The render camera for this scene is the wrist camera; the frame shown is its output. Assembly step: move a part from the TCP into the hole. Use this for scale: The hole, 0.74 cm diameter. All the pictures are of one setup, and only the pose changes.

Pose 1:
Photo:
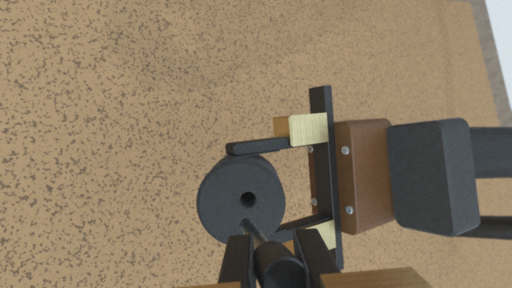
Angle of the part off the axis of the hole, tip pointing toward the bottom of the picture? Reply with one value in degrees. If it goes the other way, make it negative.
+8
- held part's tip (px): (246, 224)
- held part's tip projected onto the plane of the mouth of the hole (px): (247, 211)

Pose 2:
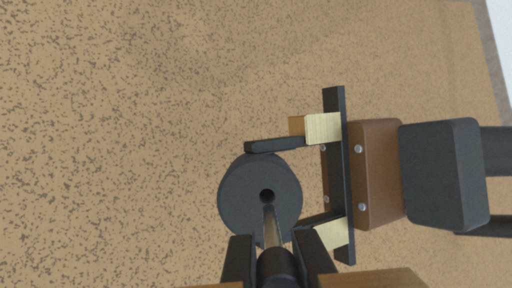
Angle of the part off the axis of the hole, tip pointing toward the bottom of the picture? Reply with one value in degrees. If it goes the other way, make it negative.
0
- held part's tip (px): (268, 210)
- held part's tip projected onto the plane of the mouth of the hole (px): (266, 196)

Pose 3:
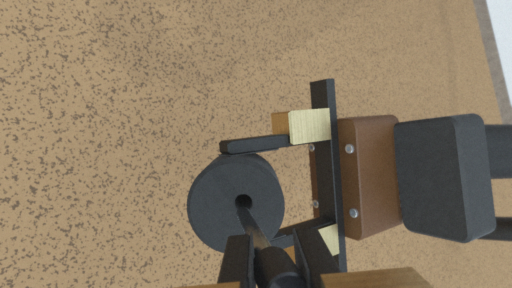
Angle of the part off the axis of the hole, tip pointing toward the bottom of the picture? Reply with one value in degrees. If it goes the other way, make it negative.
+1
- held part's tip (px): (243, 213)
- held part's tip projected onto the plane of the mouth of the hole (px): (243, 209)

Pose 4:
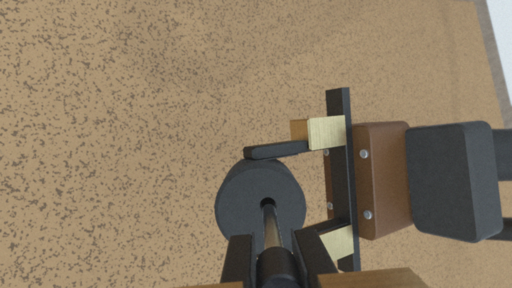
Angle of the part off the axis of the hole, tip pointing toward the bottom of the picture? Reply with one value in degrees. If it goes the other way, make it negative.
0
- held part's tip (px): (268, 210)
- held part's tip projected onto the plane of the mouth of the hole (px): (267, 201)

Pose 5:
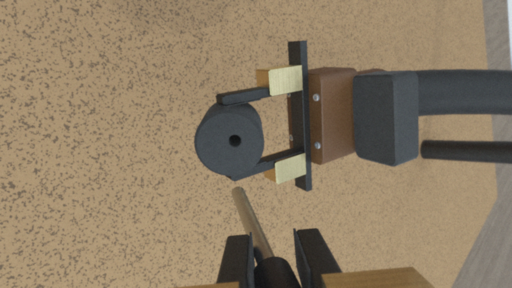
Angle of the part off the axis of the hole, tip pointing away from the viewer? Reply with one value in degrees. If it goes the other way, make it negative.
+3
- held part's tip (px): (238, 192)
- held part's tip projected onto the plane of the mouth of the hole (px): (241, 142)

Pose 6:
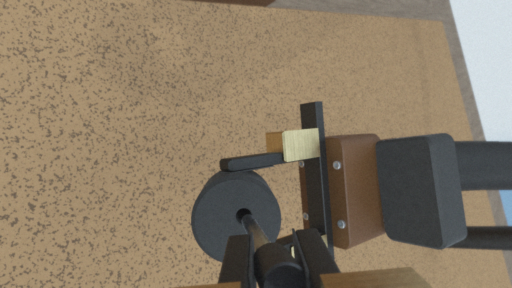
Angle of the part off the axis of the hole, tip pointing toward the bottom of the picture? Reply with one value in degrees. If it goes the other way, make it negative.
+3
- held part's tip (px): (248, 220)
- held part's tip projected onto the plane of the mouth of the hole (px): (246, 210)

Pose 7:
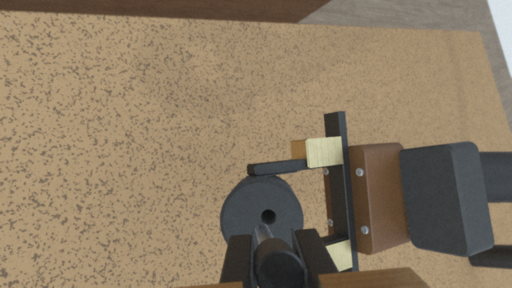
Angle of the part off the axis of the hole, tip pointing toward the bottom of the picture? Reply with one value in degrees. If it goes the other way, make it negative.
+6
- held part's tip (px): (261, 229)
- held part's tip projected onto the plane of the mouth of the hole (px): (263, 214)

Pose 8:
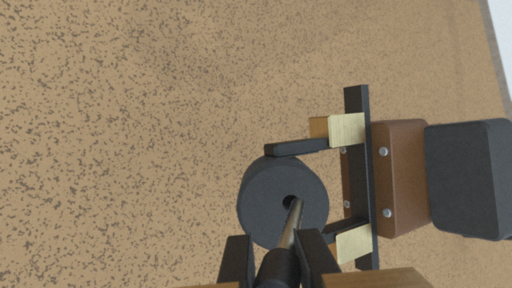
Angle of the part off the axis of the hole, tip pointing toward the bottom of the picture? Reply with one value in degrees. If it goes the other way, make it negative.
-3
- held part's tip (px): (297, 204)
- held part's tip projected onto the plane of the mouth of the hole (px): (293, 195)
